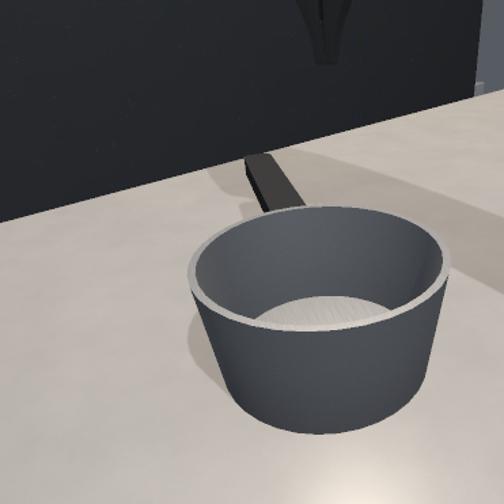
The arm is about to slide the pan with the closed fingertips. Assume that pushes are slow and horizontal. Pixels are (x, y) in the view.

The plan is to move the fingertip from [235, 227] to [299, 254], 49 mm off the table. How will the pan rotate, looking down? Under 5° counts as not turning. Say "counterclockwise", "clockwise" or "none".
none

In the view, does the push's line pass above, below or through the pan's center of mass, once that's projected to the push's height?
Through it
